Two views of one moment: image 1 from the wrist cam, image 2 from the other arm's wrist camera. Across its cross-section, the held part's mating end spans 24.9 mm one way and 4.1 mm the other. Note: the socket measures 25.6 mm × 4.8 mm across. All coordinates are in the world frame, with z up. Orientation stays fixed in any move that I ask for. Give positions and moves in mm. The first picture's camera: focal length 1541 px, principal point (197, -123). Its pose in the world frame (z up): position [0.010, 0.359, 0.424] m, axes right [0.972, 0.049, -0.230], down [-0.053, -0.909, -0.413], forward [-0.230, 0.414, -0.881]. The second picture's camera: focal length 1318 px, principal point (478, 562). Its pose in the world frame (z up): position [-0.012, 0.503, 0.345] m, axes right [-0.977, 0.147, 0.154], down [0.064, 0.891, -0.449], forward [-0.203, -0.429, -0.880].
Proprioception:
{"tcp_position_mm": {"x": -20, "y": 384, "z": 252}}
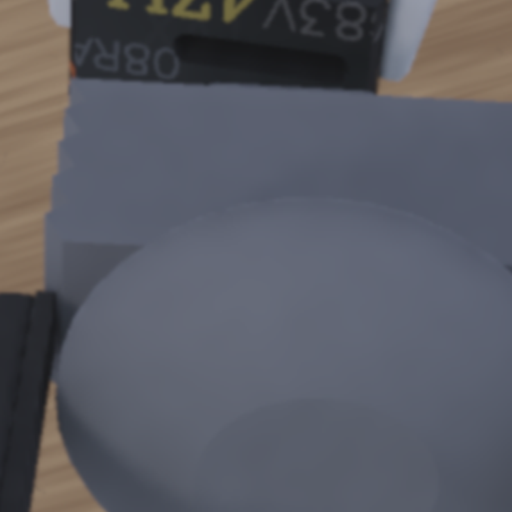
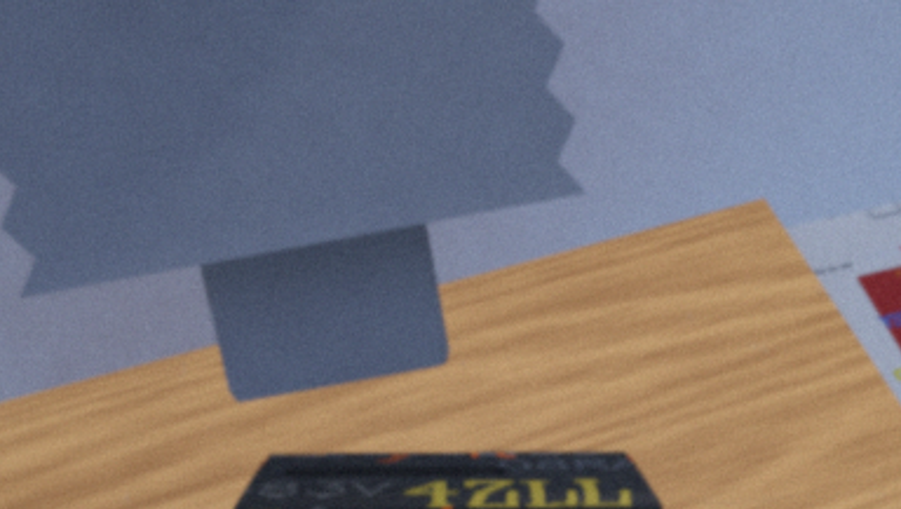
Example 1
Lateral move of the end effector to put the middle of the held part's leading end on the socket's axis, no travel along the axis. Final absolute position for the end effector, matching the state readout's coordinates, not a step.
{"x": -26, "y": 385, "z": 253}
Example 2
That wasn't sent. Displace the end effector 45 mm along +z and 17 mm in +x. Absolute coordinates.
{"x": -3, "y": 384, "z": 297}
